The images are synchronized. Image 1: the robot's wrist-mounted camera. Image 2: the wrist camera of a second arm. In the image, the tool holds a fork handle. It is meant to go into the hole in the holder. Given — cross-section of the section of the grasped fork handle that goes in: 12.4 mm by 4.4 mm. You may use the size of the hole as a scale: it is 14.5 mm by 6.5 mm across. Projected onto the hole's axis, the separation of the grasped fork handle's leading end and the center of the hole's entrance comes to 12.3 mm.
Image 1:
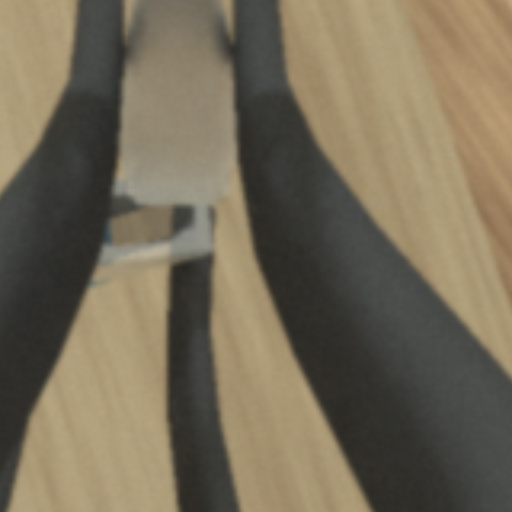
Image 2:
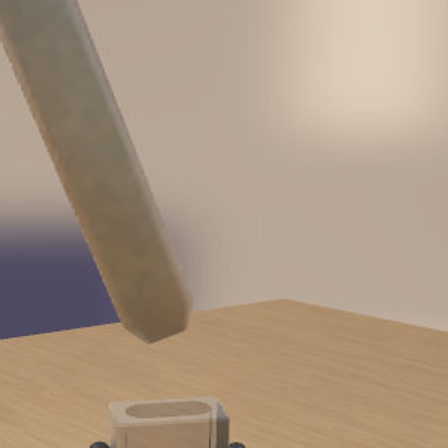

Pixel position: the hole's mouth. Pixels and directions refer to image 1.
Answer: (143, 217)

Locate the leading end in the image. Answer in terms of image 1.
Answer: (177, 190)

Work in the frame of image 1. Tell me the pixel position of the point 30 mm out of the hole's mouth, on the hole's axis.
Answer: (235, 185)

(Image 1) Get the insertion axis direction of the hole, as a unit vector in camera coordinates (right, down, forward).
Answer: [-0.40, 0.25, 0.88]

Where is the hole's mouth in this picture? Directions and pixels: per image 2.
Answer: (168, 409)

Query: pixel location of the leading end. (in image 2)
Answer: (167, 334)

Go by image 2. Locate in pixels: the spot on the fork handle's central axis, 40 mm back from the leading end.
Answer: (67, 91)

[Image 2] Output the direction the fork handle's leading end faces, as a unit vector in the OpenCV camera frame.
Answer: [0.35, 0.86, 0.38]

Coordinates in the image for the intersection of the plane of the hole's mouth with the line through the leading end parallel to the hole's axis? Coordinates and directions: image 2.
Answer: (167, 405)

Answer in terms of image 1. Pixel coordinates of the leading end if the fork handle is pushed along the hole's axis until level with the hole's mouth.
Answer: (142, 203)

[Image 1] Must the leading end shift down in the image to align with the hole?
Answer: Yes

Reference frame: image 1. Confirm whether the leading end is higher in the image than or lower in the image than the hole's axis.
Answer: Higher

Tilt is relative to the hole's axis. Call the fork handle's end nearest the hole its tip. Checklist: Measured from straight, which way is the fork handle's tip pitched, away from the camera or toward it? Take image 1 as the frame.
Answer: The tip is pitched 20° away from the camera.

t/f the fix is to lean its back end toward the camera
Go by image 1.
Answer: false

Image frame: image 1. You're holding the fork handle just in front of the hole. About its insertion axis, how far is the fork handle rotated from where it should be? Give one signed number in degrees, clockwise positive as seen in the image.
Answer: +8°

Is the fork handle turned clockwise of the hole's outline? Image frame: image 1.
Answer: Yes.

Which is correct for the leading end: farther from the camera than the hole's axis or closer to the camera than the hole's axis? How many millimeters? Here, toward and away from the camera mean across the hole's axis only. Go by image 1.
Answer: Farther, 0.5 mm

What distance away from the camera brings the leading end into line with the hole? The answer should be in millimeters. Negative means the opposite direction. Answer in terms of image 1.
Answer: -0.5

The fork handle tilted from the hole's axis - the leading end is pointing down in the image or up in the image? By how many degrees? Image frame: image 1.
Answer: Down, 7 deg

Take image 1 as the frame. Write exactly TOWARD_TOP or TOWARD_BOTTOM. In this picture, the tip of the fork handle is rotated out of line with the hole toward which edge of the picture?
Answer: TOWARD_BOTTOM

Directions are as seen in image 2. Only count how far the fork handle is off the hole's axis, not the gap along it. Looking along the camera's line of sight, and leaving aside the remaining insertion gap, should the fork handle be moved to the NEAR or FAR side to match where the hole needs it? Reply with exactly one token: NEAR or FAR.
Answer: NEAR

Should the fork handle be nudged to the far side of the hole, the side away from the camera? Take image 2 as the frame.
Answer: No
